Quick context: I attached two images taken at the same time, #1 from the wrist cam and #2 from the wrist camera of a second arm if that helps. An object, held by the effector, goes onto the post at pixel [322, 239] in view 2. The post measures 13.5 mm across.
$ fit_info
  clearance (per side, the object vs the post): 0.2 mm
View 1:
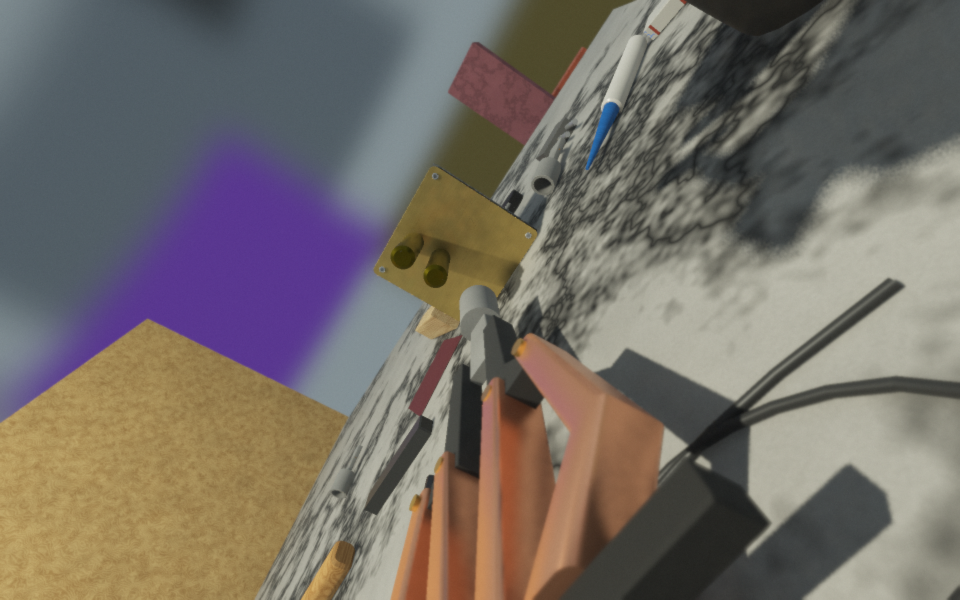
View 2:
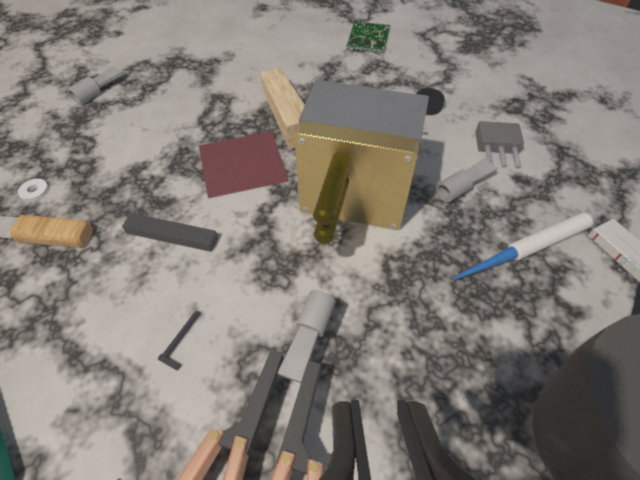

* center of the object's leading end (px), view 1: [478, 301]
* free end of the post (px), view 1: [435, 277]
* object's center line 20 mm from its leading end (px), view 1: [480, 321]
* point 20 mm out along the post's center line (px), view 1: [432, 286]
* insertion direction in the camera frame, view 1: [-0.04, -0.29, 0.96]
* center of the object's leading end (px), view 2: [322, 296]
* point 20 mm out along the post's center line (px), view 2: [314, 264]
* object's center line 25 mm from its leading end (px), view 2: [308, 331]
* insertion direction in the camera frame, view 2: [0.24, -0.79, 0.56]
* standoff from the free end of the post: 29.4 mm
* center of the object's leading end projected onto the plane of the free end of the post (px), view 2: [332, 260]
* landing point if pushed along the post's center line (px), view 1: [476, 286]

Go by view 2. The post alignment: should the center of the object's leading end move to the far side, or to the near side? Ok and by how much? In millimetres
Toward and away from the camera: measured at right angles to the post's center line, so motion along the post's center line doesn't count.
20.9 mm to the near side

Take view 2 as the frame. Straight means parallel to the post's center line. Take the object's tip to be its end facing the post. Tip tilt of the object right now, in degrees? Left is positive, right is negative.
-6.2°

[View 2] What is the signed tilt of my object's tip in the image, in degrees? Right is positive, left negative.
6.2°

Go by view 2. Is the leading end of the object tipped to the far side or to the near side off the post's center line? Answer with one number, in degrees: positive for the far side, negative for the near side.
-6.7
